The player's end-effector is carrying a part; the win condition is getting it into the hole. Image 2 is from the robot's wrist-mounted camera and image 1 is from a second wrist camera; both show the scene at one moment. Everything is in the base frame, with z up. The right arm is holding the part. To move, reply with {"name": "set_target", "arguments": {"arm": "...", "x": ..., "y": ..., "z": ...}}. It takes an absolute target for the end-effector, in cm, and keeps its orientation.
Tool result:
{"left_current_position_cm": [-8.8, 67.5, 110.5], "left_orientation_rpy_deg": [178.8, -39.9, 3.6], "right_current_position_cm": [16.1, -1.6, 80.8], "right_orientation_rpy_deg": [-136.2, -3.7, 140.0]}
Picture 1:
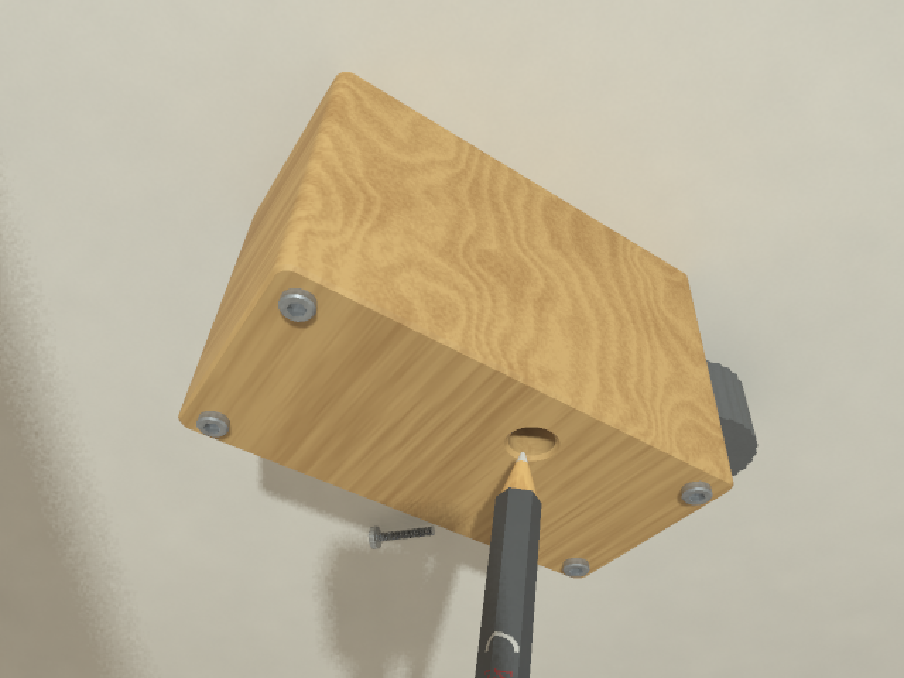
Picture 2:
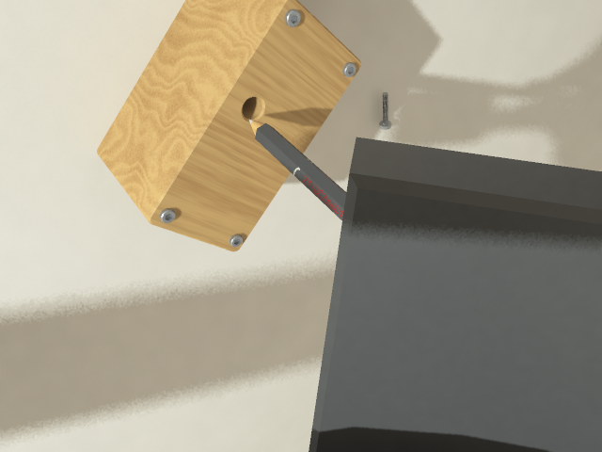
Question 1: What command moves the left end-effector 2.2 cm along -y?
{"name": "set_target", "arguments": {"arm": "left", "x": -8.8, "y": 65.3, "z": 110.5}}

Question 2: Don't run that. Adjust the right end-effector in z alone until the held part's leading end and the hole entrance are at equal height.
{"name": "set_target", "arguments": {"arm": "right", "x": 16.1, "y": -1.6, "z": 80.3}}
